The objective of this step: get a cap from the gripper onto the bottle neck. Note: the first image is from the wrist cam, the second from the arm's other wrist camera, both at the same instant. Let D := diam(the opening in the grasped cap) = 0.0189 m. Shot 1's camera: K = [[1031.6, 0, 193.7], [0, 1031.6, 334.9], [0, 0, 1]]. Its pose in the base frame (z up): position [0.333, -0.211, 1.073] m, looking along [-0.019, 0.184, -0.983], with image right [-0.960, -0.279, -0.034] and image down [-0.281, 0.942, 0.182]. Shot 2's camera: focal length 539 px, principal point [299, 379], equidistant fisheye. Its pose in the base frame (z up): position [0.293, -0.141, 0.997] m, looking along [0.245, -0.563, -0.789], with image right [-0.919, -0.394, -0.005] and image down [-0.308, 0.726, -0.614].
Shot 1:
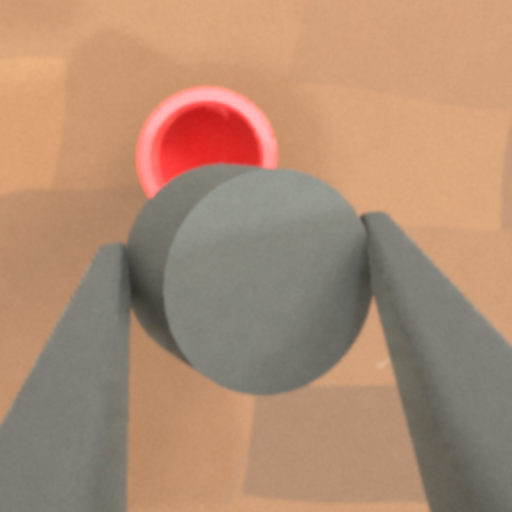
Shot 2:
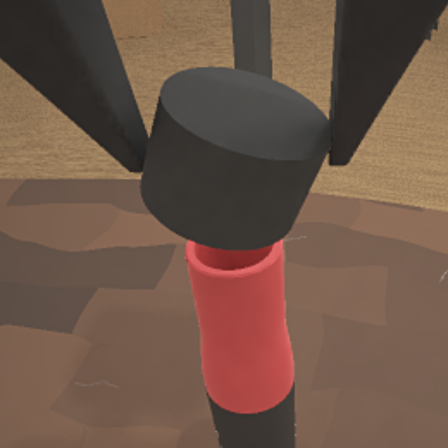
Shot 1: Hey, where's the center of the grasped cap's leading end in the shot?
[220, 265]
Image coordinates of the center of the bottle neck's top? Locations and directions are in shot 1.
[206, 158]
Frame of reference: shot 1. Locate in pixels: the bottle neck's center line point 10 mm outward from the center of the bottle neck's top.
[204, 159]
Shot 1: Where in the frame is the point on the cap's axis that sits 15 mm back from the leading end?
[271, 283]
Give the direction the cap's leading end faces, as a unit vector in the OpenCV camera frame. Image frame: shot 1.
[-0.32, -0.19, 0.93]
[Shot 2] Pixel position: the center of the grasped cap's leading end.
[218, 196]
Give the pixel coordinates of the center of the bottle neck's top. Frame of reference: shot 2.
[233, 244]
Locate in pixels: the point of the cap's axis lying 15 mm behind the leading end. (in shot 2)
[249, 109]
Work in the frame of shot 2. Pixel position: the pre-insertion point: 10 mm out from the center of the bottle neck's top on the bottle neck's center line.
[228, 199]
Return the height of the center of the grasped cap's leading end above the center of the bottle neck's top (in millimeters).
18 mm
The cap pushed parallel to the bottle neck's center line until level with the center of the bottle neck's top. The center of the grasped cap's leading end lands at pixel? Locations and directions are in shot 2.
[230, 288]
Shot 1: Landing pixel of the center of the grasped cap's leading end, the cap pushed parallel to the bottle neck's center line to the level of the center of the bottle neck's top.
[221, 249]
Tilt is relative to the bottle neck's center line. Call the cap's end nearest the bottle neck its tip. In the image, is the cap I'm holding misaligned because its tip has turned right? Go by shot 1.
No
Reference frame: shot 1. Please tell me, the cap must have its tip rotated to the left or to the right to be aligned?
To the right.
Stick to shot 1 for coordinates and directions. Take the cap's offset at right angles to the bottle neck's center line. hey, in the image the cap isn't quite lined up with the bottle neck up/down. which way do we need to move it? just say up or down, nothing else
up
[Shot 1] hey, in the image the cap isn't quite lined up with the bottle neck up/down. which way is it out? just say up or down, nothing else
down
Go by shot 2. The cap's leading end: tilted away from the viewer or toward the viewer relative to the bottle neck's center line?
Away
